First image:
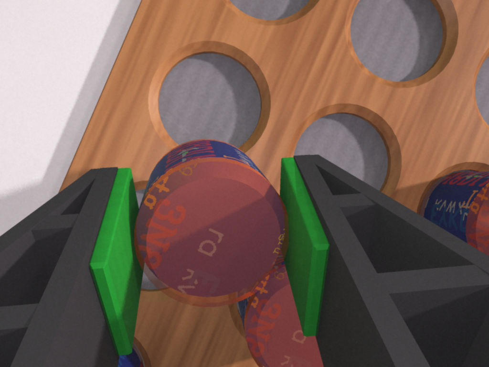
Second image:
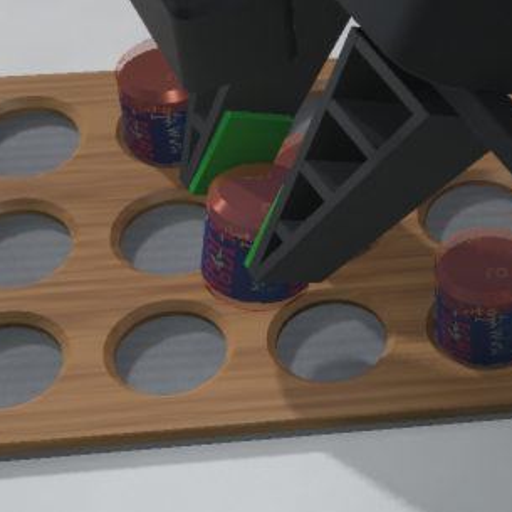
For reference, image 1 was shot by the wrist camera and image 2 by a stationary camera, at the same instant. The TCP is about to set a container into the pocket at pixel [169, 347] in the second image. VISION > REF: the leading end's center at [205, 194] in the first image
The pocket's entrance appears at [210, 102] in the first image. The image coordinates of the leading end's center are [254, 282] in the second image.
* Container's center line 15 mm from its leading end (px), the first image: [210, 217]
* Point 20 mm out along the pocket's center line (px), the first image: [210, 85]
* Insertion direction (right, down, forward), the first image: [-0.09, -0.03, 1.00]
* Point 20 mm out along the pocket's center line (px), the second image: [158, 288]
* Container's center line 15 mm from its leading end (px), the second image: [260, 230]
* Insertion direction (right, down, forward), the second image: [-0.07, 0.70, 0.71]
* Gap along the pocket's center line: 12 mm
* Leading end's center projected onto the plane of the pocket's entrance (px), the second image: [259, 316]
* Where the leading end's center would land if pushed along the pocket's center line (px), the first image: [205, 191]
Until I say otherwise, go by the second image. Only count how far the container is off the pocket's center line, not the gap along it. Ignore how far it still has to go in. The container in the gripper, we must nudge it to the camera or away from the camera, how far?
To the camera, 5 mm.
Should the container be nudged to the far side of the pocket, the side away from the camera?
No
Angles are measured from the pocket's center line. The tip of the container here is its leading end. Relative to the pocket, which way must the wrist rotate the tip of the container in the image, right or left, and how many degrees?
Right, 11 degrees
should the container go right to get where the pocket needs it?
no
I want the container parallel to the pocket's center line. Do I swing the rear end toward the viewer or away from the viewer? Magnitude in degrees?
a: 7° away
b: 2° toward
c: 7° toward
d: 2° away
c
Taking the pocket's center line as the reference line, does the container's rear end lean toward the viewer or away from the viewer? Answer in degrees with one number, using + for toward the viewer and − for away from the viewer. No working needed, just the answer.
-7
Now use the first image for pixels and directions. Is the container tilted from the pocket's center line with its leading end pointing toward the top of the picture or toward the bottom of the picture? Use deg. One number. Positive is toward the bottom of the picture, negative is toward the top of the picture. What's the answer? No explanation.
-13
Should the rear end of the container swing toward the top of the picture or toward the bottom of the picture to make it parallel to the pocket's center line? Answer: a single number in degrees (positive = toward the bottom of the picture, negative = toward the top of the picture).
-13
